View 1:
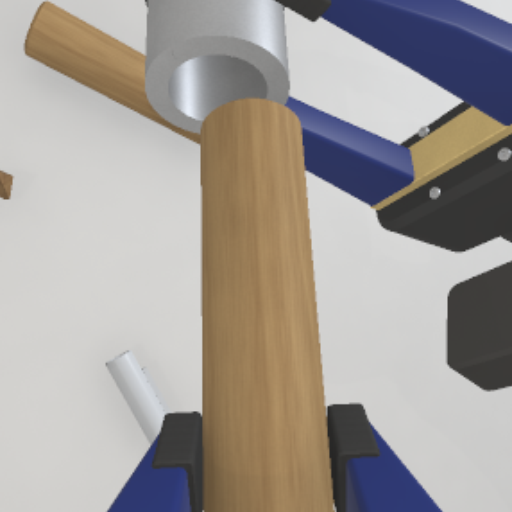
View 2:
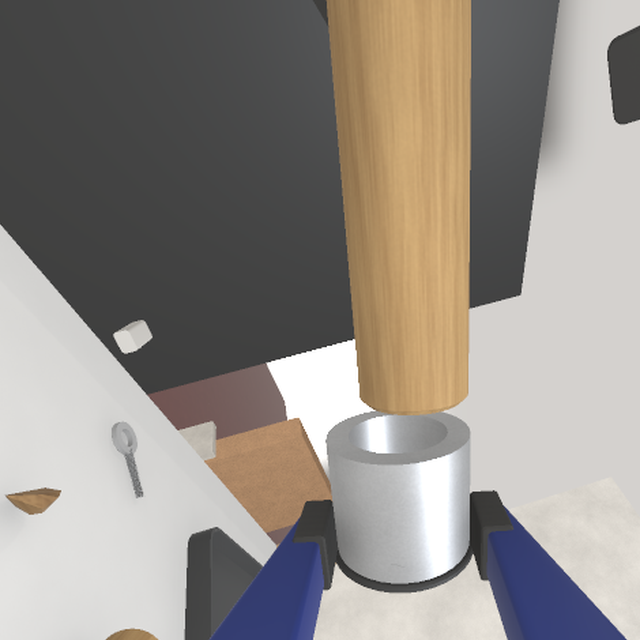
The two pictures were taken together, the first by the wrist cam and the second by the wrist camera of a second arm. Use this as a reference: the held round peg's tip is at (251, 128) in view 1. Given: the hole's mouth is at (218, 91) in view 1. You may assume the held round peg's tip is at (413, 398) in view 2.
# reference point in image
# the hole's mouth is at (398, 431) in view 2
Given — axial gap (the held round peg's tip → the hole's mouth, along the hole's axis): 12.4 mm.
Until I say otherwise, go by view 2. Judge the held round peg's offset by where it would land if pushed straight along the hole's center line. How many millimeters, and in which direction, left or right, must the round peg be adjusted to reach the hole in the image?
4.8 mm, left
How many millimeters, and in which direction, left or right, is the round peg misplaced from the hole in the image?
4.8 mm, right
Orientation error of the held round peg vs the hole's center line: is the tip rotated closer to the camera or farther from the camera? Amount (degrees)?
0°
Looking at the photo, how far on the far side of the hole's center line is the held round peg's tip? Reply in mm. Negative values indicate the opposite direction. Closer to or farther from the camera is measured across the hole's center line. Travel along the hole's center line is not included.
-7.6
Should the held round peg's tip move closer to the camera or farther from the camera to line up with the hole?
farther
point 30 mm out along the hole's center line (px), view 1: (220, 182)
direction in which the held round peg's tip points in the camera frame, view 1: [-0.05, -0.93, 0.36]
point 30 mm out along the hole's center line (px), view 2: (392, 326)
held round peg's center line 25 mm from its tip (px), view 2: (410, 299)
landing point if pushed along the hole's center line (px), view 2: (415, 442)
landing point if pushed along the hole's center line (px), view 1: (249, 92)
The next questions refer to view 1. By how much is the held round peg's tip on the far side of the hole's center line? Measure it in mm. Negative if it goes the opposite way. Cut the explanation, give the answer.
0.4
